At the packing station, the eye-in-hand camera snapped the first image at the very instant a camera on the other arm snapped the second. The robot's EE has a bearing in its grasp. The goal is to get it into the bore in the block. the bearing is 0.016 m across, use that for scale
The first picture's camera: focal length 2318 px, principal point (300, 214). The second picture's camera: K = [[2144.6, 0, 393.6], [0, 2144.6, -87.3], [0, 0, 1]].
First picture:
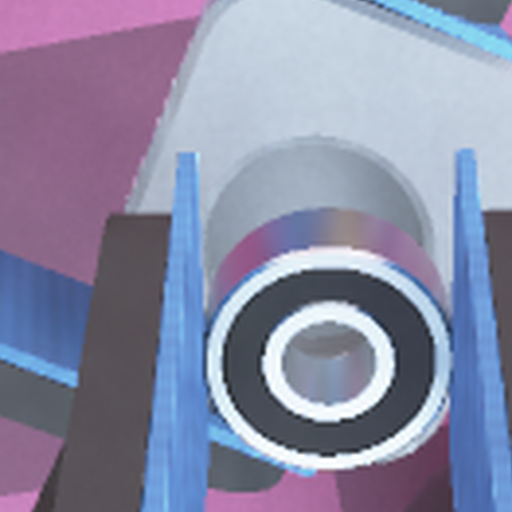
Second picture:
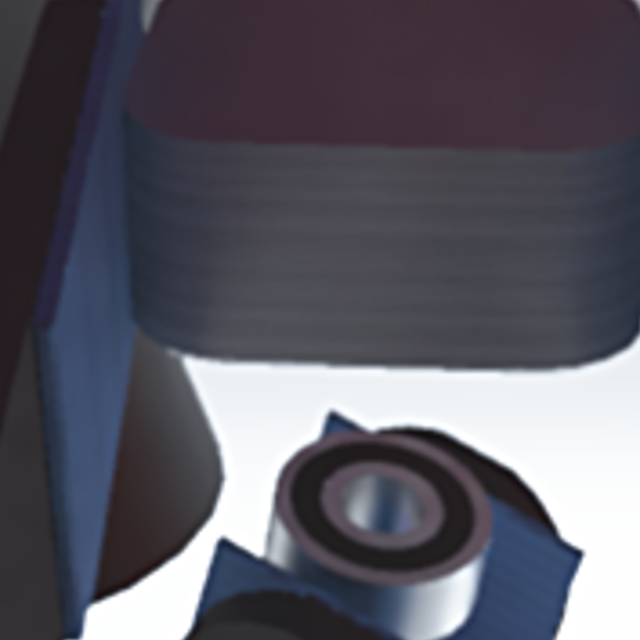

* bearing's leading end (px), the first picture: (327, 318)
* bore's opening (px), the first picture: (313, 255)
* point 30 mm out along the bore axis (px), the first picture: (311, 383)
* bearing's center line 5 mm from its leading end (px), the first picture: (328, 354)
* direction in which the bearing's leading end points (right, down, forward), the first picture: [-0.01, -0.42, 0.91]
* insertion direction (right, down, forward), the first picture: [0.01, -0.25, 0.97]
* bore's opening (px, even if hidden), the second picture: (362, 261)
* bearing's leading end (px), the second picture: (382, 504)
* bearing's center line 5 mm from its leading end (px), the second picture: (371, 556)
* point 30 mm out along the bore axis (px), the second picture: (361, 620)
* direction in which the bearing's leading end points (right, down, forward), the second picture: [0.17, -0.89, -0.43]
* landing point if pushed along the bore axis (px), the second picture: (384, 259)
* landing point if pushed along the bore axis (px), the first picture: (326, 239)
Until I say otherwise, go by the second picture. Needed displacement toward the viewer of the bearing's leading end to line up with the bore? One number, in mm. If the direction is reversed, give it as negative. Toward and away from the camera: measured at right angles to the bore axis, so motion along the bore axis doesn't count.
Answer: 0.4
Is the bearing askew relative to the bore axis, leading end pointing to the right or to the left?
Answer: right
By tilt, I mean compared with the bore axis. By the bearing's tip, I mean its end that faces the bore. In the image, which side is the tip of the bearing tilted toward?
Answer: Right
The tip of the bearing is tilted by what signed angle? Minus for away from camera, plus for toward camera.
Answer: +5°
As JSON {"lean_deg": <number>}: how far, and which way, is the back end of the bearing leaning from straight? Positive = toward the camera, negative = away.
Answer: {"lean_deg": -5}
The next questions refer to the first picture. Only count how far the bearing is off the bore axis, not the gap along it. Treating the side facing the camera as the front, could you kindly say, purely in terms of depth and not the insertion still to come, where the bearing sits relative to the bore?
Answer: In front of it
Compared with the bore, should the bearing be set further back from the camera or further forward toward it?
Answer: Further back
